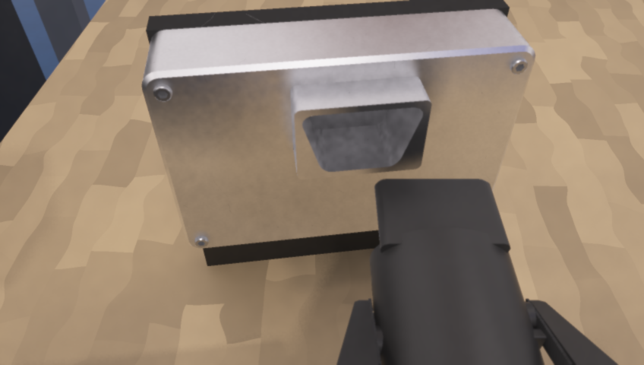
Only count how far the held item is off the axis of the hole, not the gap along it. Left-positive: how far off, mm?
-11.9 mm
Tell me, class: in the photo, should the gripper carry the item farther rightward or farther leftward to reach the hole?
It should carry it farther leftward.
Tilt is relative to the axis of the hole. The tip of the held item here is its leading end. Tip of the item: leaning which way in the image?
Right
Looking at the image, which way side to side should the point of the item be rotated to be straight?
Left
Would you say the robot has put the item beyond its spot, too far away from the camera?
Yes
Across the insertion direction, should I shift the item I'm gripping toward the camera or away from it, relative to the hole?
I should shift it toward the camera.
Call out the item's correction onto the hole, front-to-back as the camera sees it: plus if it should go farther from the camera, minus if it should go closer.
-19.6 mm
